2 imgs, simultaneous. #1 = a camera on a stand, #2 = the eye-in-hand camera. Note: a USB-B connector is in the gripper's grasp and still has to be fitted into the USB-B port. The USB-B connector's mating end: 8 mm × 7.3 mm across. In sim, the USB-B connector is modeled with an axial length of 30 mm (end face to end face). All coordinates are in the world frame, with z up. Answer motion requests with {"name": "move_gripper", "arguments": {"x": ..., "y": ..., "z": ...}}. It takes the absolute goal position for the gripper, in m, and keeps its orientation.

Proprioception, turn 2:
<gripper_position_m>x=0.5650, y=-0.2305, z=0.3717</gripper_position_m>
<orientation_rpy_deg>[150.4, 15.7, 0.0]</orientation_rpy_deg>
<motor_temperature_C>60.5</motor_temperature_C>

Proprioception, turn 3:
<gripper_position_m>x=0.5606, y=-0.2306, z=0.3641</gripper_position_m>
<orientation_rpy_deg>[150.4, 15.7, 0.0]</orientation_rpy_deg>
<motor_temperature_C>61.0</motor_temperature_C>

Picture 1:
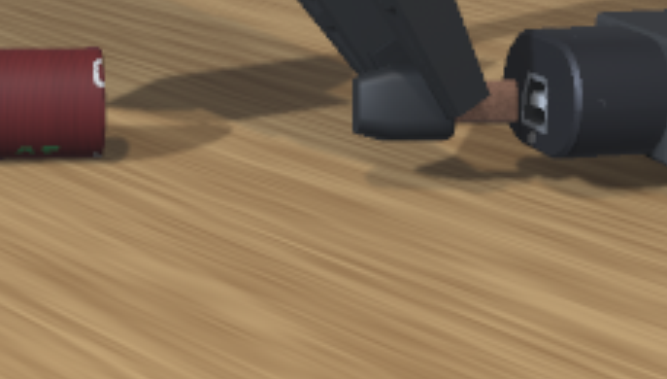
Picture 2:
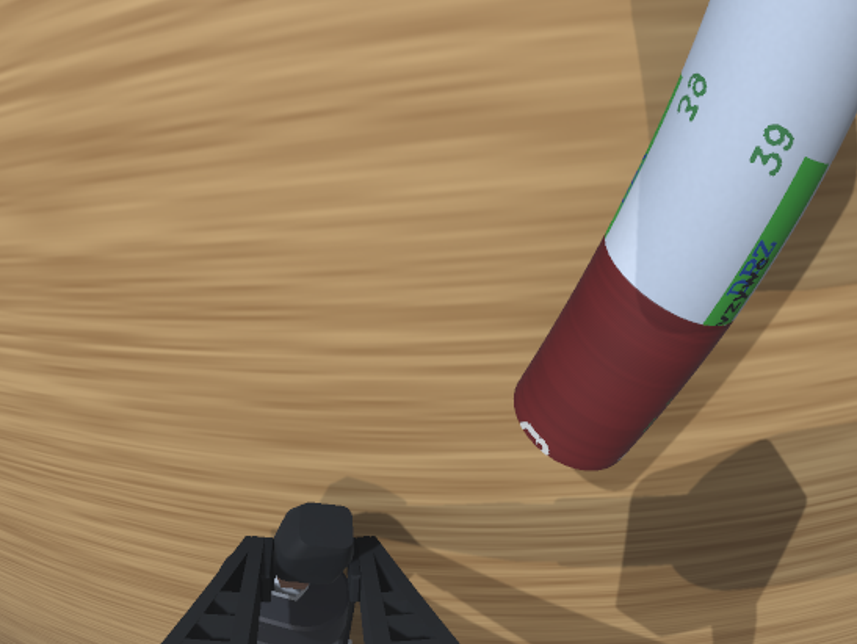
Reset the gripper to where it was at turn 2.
{"name": "move_gripper", "arguments": {"x": 0.5650, "y": -0.2305, "z": 0.3717}}
